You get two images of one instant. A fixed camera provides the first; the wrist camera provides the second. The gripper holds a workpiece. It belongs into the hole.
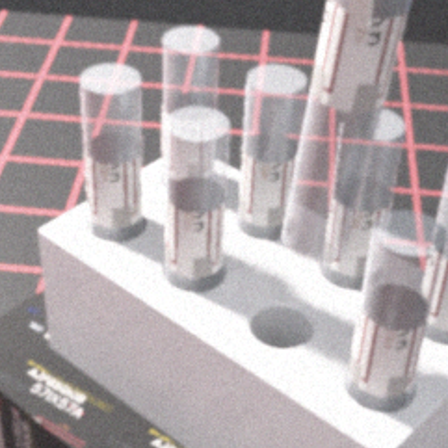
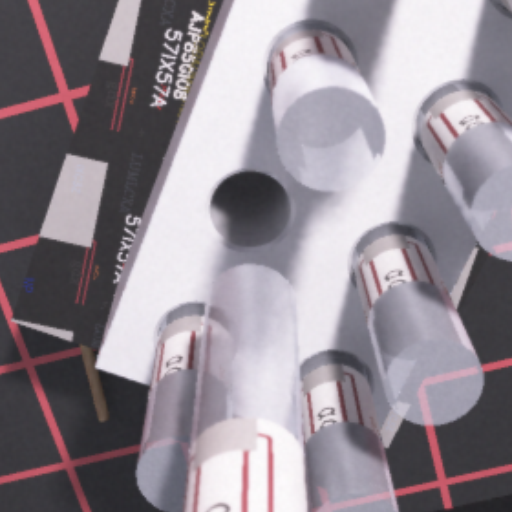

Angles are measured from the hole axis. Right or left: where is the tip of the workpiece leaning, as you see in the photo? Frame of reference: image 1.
left
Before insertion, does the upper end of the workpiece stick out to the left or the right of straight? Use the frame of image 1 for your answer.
right
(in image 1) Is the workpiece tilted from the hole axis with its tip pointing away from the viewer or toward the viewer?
Away
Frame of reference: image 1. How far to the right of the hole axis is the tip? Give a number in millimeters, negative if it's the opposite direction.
7
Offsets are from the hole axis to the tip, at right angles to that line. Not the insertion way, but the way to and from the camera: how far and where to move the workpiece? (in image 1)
2 mm farther from the camera
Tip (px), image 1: (313, 243)
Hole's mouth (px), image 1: (281, 324)
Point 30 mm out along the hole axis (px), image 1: (288, 251)
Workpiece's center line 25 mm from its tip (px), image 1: (329, 176)
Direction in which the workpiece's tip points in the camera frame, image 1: [-0.11, 0.74, 0.67]
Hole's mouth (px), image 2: (250, 211)
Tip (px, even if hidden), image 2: (251, 301)
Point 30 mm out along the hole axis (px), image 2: (251, 260)
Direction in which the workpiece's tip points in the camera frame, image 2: [0.02, -0.45, 0.89]
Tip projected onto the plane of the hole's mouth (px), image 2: (249, 238)
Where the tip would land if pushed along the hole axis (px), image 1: (303, 330)
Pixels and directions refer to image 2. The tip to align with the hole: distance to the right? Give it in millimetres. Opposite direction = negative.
0
